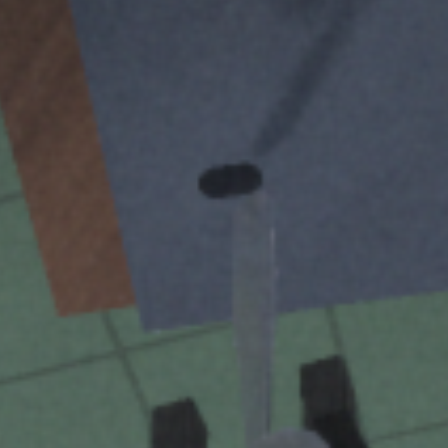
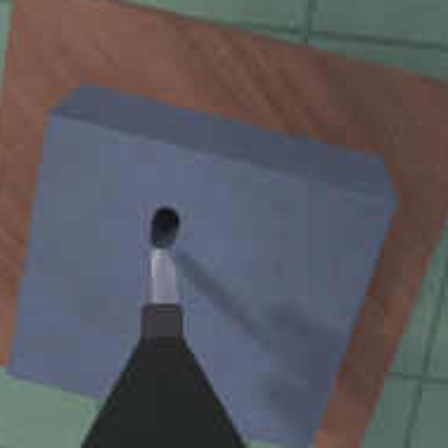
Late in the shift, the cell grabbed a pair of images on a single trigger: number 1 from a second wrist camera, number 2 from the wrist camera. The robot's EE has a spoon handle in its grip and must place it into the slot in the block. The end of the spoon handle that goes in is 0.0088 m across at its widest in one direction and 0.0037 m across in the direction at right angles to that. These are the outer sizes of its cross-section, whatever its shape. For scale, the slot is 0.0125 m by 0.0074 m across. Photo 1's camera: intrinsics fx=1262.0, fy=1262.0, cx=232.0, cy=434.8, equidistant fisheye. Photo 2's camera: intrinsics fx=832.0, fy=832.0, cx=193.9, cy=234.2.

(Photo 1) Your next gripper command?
Swing the spoon handle's rear end 3 degrees to the right and 8 degrees further from the camera, pivoting on its leading end. Roll it 41 degrees clockwise, as seen from its rear end. Shift the spoon handle 3 mm to the left and 2 mm further from the camera. Then slide it straight in.
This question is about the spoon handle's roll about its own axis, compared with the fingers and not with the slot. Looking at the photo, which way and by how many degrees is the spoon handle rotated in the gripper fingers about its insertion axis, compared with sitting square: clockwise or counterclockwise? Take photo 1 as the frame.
counterclockwise, 28°
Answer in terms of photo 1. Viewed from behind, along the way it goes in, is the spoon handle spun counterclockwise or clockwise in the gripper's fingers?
counterclockwise
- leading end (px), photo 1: (251, 200)
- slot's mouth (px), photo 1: (230, 181)
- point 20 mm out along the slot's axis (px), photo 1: (239, 244)
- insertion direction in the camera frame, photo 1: [-0.08, -0.72, 0.69]
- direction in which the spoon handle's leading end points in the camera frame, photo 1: [0.00, -0.62, 0.78]
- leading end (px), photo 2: (164, 257)
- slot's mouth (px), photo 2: (164, 228)
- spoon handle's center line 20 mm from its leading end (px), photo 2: (164, 290)
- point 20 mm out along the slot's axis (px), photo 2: (152, 259)
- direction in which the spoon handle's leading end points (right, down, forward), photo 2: [-0.04, -0.35, 0.93]
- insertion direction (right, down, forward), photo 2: [0.11, -0.38, 0.92]
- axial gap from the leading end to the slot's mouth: 10 mm
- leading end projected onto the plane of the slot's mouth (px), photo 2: (169, 242)
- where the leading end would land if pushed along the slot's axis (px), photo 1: (246, 168)
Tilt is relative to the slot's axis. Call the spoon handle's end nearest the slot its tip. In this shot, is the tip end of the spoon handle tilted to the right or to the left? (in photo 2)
It's tilted to the left.
